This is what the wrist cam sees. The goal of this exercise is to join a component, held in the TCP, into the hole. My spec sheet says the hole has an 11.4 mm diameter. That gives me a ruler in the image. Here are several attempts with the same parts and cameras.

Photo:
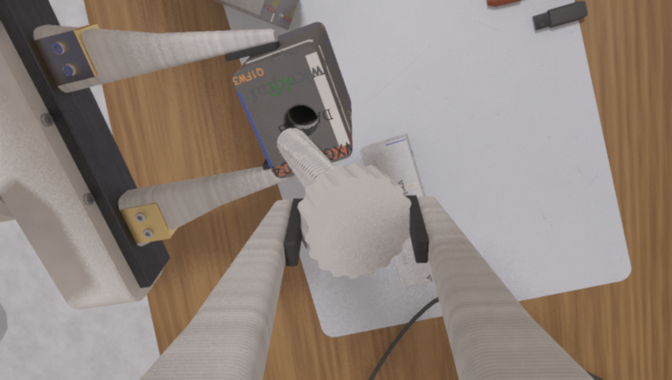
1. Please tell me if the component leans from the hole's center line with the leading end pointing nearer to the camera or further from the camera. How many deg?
Further, 9.0°
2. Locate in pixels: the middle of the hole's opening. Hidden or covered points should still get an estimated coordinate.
(301, 122)
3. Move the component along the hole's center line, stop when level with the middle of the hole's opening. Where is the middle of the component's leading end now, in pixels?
(294, 131)

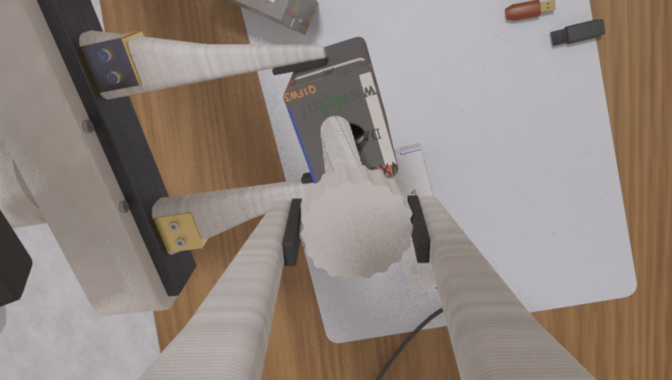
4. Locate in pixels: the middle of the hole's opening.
(349, 140)
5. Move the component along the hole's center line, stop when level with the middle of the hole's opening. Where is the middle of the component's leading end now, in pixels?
(335, 124)

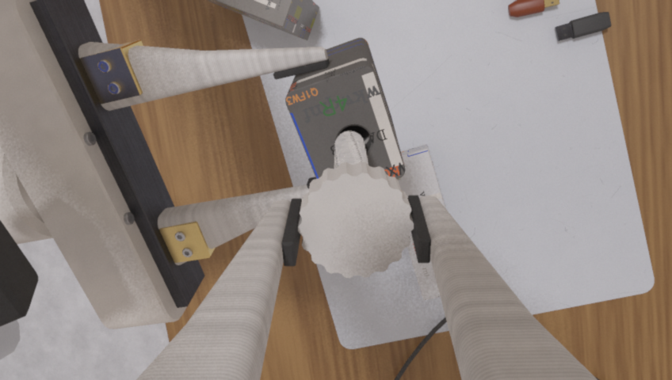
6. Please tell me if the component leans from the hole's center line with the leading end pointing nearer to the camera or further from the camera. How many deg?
Further, 5.0°
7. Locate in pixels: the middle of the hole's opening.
(354, 142)
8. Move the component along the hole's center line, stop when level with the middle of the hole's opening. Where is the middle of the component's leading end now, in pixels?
(349, 143)

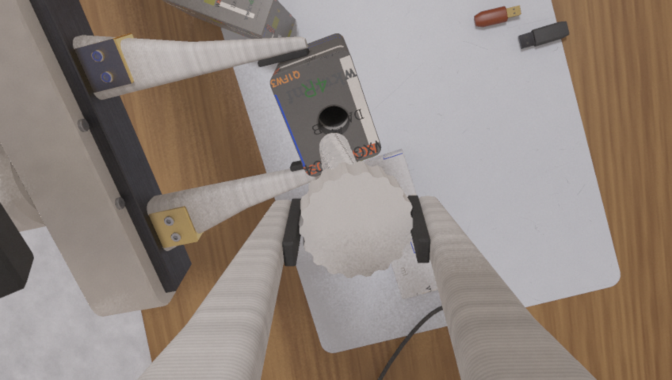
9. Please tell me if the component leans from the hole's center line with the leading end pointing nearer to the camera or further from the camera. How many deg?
Further, 2.9°
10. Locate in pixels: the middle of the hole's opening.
(333, 121)
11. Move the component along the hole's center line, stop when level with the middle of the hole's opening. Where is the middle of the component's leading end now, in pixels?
(332, 131)
